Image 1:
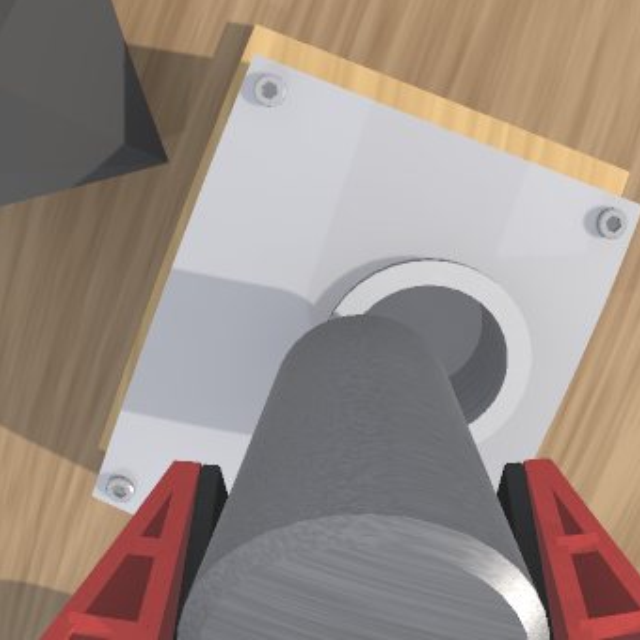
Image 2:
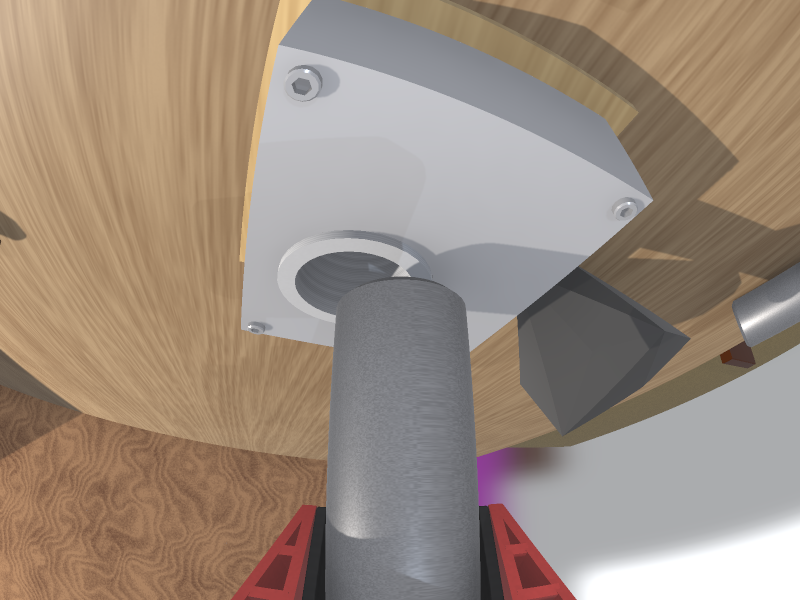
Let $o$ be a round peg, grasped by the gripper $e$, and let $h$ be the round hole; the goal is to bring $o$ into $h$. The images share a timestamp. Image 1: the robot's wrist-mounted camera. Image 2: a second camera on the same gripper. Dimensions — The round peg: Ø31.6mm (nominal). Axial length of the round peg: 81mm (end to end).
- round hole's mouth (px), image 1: [426, 364]
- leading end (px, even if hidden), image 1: [361, 394]
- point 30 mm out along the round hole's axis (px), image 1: [444, 425]
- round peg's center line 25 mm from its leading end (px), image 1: [362, 444]
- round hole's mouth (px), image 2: [354, 289]
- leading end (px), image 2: [401, 306]
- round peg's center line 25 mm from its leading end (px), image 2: [401, 406]
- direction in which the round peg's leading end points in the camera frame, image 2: [0.00, -0.88, 0.48]
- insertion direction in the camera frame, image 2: [0.00, -0.85, 0.52]
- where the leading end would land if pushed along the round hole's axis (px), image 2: [401, 282]
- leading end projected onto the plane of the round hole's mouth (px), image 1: [361, 381]
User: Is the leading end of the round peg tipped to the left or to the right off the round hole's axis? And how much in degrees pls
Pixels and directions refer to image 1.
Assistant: 0°
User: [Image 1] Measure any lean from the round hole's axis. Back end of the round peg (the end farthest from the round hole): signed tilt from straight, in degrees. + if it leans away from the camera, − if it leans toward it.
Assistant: -3°
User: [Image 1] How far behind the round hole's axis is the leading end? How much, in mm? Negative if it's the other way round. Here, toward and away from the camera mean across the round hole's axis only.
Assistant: +1.3
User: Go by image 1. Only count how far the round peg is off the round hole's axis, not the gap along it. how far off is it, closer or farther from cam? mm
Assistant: farther, 1.3 mm
